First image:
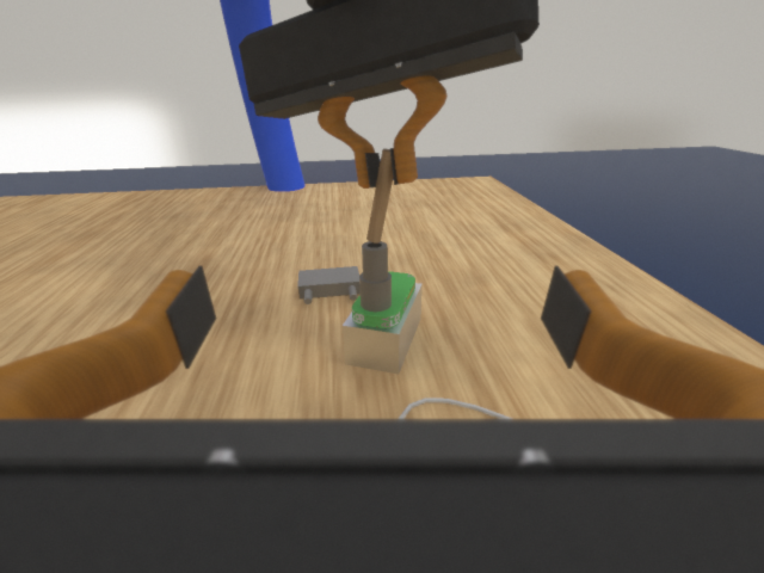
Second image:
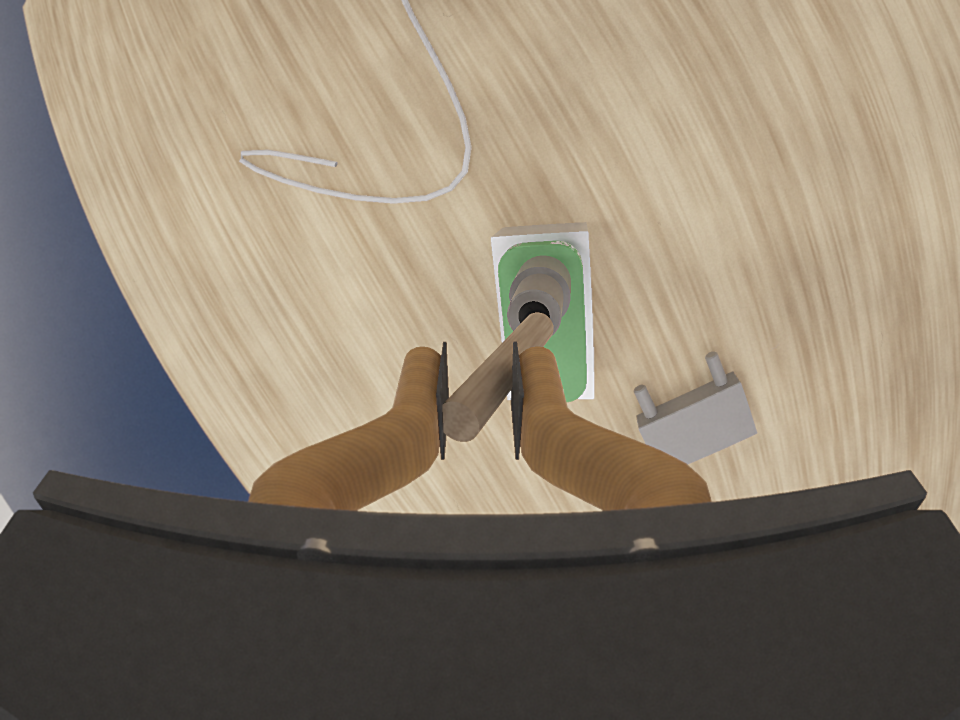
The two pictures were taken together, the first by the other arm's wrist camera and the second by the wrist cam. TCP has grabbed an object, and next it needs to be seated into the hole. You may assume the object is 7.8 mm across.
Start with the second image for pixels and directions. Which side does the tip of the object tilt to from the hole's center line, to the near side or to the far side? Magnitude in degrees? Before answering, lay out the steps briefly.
Tip at [538, 327]
30 mm back along its center line: [495, 378]
If it were straight, that would be at [526, 378]
The difference has a component of 9.2 px to the far side
At about 4.59 px/mm, that's 9.2 / 4.59 = 2.0 mm
Its rear end leans asin(2.0 / 30) = 4° that way, so its tip points to the near side
So: Near side, 4 degrees
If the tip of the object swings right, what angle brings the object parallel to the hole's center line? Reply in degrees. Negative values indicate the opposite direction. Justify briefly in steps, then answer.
Tip at [538, 327]
30 mm back along its center line: [495, 378]
If it were straight, that would be at [526, 378]
The difference has a component of 29.7 px left
At about 5.13 px/mm, that's 29.7 / 5.13 = 5.8 mm
Its rear end leans asin(5.8 / 30) = 11° that way, so its tip points right
So: -11
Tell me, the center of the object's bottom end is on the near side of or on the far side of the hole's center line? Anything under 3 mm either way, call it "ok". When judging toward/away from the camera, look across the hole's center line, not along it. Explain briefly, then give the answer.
The second image: tip at [538, 327], hole at [534, 316]
The first image: tip at [373, 239], hole at [374, 245]
Let g be the gap along the axis, d the offset away from the second image's camera, and s the offset to the right in the second image
s ≈ 1.8 mm
In the second image it looks 2.3 mm out along the axis: 0.32 g + 0.95 d - 0.02 s = 2.3
In the first image it looks 2.9 mm out along the axis: 0.93 g + 0.3 d + 0.22 s = 2.9
Solving: g = 2.1 mm, d = 1.7 mm
So: ok
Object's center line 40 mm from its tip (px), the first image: [387, 166]
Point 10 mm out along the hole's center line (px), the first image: [374, 227]
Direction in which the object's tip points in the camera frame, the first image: [-0.18, 0.85, 0.49]
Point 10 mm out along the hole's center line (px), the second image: [530, 329]
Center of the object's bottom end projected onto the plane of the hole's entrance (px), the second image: [539, 324]
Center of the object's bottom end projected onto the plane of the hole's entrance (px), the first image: [373, 243]
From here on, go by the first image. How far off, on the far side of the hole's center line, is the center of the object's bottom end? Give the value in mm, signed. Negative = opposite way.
2.5
